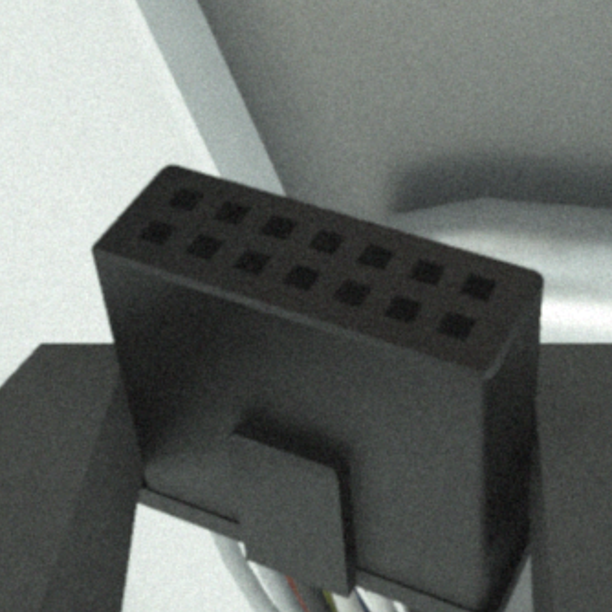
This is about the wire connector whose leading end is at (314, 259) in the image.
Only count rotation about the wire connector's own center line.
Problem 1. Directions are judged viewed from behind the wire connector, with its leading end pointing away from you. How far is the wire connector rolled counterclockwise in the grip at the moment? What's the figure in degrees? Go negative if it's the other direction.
23
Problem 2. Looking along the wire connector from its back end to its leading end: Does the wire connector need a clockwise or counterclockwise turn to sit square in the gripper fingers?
clockwise
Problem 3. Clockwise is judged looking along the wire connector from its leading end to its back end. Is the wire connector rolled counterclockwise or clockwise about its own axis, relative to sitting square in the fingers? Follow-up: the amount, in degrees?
23° clockwise
